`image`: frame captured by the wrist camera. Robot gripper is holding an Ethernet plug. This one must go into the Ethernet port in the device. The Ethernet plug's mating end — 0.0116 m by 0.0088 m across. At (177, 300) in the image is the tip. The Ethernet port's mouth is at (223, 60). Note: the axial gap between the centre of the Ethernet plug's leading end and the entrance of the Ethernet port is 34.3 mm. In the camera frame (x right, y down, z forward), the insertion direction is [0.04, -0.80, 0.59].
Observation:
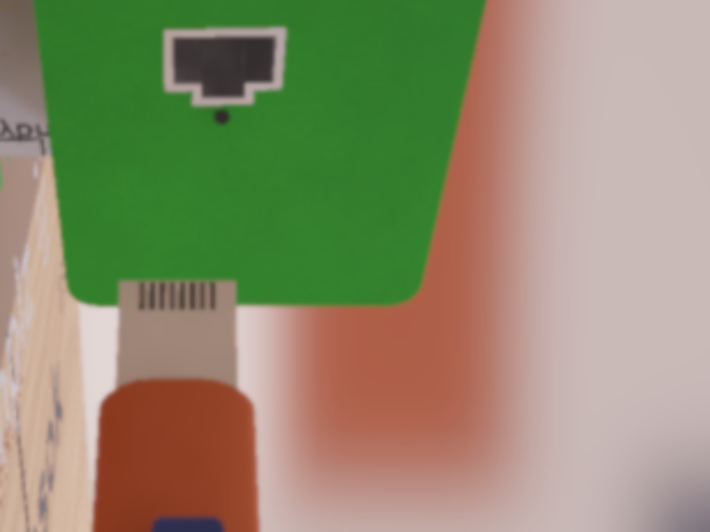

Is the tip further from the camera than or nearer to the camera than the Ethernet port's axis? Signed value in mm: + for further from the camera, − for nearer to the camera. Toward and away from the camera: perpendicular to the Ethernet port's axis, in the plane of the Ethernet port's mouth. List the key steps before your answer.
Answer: Tip at (177, 300), Ethernet port at (223, 60)
Gap along the axis ≈ 34.3 mm
Pushed straight in, it lands at (179, 80)
Its miss has a component of 19.0 px further from the camera
Scale that way ≈ 6.81 px/mm
Offset = 19.0 / 6.81 = 2.8 mm
Answer: 2.8
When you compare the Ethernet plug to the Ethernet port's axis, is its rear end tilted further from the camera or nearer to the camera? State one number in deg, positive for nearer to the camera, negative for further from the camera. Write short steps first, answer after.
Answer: If it were straight, the Ethernet plug would be seen about 49° from end-on
It's seen about 49° from end-on
Its rear end leans 49 - 49 = 0°
Answer: 0
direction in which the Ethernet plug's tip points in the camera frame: [0.04, -0.80, 0.59]
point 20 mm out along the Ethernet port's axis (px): (226, 181)
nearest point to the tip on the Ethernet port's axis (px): (229, 281)
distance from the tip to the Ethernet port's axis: 5.9 mm
